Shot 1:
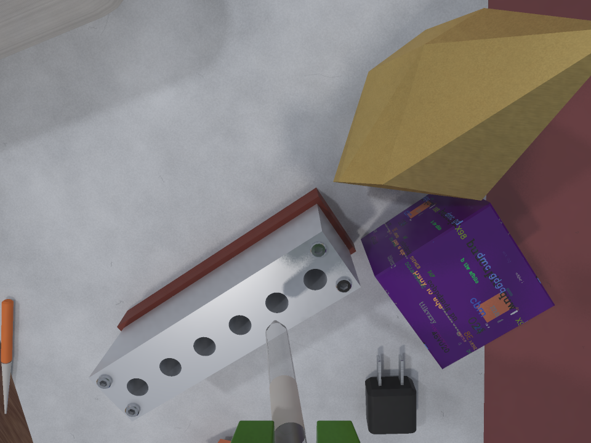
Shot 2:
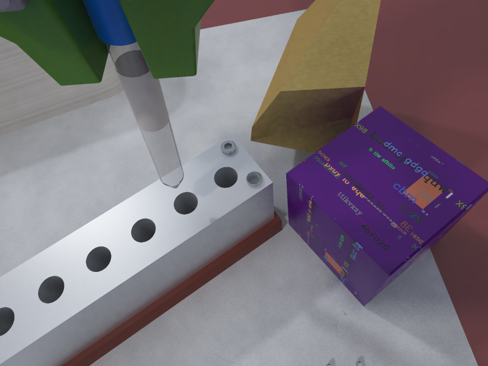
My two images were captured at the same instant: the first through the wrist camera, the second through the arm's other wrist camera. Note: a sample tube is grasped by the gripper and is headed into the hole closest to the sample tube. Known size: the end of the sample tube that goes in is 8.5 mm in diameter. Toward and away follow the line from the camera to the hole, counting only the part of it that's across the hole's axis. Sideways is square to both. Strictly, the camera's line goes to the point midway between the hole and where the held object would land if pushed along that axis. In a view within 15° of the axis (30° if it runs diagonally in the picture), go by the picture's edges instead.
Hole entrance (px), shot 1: (276, 302)
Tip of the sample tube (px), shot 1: (275, 322)
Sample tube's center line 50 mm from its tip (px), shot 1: (286, 414)
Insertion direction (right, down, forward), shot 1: [0.00, -0.32, 0.95]
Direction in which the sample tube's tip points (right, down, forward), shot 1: [-0.11, -0.29, 0.95]
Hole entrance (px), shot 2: (185, 203)
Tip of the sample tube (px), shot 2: (175, 185)
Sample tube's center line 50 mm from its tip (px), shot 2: (142, 87)
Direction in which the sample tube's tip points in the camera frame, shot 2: [-0.02, 0.48, 0.88]
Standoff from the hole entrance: 15.6 mm
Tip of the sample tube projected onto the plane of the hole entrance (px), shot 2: (185, 202)
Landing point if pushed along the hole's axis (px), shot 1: (276, 302)

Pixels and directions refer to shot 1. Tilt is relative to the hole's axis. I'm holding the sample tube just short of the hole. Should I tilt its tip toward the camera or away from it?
Toward the camera.

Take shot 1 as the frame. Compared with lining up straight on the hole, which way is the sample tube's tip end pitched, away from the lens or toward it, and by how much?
Away from the lens, 2°

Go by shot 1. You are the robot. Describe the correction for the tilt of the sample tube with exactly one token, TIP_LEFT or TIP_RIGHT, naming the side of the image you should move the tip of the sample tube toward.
TIP_RIGHT

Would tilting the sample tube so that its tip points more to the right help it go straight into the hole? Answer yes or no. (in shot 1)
yes
